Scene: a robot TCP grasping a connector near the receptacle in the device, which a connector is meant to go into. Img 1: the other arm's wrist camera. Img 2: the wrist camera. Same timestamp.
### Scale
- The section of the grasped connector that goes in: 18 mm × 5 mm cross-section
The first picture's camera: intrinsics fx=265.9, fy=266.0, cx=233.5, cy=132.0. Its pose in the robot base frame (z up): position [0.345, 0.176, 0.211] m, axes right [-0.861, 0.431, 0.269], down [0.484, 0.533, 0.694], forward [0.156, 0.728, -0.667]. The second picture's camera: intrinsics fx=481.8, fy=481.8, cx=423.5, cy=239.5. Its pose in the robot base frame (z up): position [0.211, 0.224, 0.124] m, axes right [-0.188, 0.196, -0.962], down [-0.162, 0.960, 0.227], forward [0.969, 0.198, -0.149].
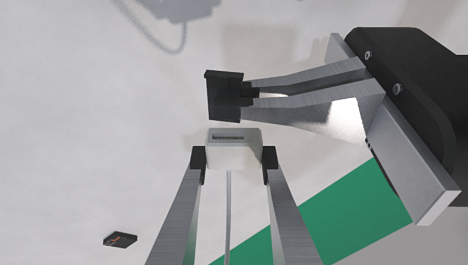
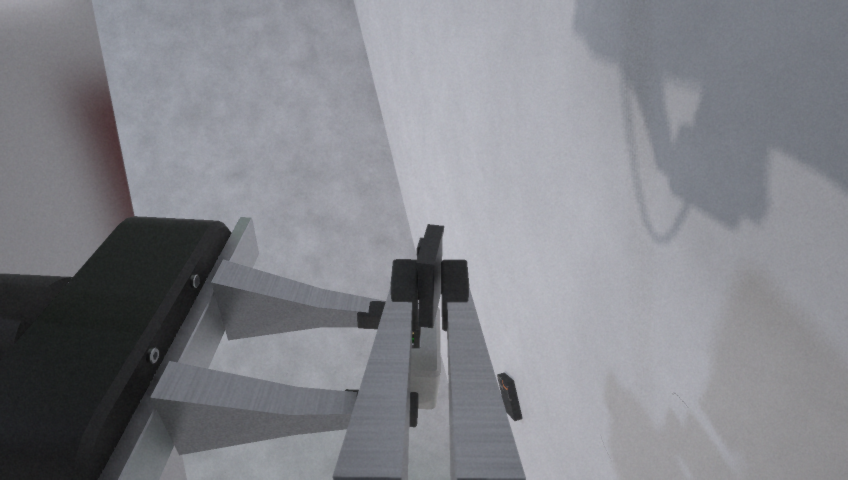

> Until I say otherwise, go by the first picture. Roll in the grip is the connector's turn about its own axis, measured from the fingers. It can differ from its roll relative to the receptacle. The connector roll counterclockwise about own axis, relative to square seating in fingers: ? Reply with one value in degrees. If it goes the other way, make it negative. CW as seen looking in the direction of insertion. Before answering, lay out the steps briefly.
Across its tip, its midline runs from [209, 117] to [240, 121]
Square in the fingers, that would run from [209, 119] to [240, 119]
So it's rolled about 10° clockwise
Answer: -10
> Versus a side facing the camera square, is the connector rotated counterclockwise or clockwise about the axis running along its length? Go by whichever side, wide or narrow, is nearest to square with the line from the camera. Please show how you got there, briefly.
Across its tip, its midline runs from [209, 117] to [240, 121]
Square to the camera, that would run from [209, 119] to [240, 119]
So it's rolled about 12° clockwise
Answer: Clockwise
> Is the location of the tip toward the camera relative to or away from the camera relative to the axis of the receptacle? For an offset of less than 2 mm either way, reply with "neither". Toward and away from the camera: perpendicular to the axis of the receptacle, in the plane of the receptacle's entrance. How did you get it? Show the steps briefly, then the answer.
The first picture: tip at [225, 119], receptacle at [228, 136]
The second picture: tip at [430, 308], receptacle at [413, 327]
Let g be the gap along the axis, d the offset away from the first picture's camera, and s the offset to the right in the first picture
s ≈ -1.7 mm
In the first picture it looks 9.8 mm out along the axis: 0.78 g + 0.62 d = 9.8
In the second picture it looks 5.5 mm across the axis (right is positive): 1.0 d + 0.05 s = 5.5
Solving: g = 8.1 mm, d = 5.6 mm
Answer: Away
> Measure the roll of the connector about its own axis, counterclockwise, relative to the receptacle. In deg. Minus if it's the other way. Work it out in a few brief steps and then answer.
Across its tip, its midline runs from [209, 117] to [240, 121]
Matched to the receptacle, that would run from [209, 119] to [240, 119]
So it's rolled about 10° clockwise
Answer: -10
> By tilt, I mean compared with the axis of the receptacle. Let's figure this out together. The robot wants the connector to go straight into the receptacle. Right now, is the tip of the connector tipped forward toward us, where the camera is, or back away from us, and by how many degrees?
Back away from us, 4 degrees.
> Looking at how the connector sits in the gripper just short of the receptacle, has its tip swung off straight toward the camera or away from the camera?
Its tip has swung 4° away from the camera.
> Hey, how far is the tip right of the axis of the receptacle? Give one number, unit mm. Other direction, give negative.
-1.7
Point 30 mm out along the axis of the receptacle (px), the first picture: [227, 89]
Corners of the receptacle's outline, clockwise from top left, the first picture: [212, 133], [244, 133], [244, 139], [211, 139]
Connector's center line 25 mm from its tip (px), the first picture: [224, 80]
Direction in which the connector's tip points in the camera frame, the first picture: [-0.01, 0.75, 0.66]
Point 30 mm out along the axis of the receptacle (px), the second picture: [417, 263]
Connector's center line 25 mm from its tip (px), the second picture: [430, 253]
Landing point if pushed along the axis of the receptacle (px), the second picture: [428, 324]
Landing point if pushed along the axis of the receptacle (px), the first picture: [225, 130]
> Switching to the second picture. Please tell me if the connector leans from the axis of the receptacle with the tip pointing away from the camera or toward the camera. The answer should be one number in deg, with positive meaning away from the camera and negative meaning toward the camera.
0
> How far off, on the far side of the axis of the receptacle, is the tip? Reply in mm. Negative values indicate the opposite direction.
2.1
